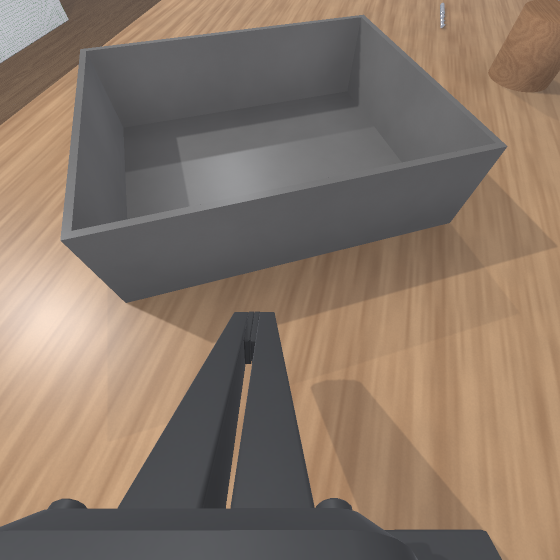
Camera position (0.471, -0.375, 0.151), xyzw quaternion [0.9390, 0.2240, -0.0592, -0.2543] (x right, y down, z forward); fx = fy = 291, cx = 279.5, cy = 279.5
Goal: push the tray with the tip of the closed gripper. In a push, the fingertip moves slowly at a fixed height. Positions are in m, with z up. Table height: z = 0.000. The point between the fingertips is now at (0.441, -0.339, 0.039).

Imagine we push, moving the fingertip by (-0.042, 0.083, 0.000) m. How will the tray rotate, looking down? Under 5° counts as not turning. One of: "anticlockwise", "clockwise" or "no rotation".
no rotation
